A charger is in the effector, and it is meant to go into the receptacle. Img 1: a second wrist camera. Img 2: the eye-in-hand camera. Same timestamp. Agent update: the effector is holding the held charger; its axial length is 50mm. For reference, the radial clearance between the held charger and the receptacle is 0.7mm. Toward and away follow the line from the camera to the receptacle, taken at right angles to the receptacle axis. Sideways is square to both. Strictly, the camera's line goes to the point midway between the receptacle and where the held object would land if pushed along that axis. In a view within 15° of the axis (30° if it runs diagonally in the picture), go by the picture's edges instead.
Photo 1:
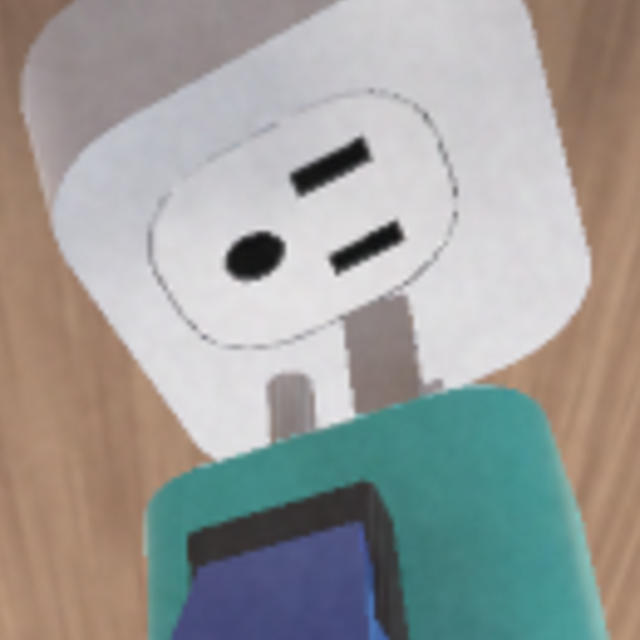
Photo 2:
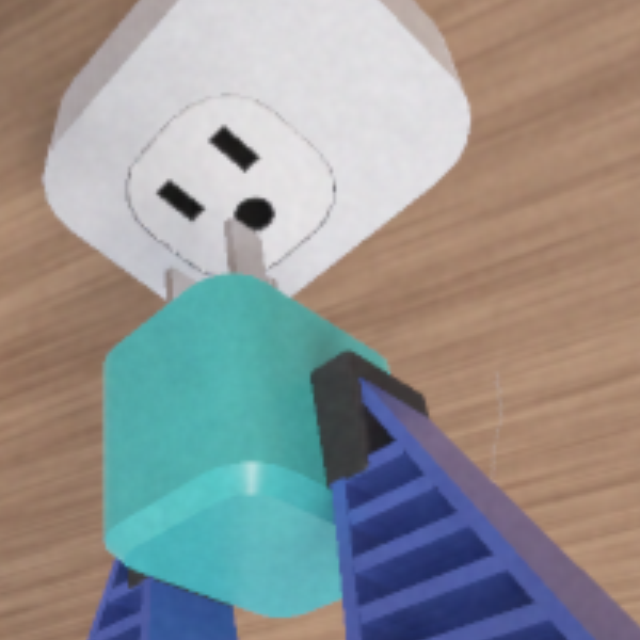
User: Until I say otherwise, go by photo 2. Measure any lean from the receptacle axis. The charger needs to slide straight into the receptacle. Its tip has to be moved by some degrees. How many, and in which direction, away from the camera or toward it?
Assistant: 10 degrees, away from the camera.
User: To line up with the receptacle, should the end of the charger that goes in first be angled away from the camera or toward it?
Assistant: away
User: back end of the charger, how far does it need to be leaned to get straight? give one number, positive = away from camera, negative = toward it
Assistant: -10°
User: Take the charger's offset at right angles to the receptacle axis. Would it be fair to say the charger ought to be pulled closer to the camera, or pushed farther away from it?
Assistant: pulled
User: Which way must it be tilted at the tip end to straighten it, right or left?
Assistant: right
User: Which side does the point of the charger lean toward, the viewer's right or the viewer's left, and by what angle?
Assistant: The viewer's left, 4°
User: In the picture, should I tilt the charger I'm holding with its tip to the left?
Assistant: No
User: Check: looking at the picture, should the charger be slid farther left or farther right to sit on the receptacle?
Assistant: Farther left
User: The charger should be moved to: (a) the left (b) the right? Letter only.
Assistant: a
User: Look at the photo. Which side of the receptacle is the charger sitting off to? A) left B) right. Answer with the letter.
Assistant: B
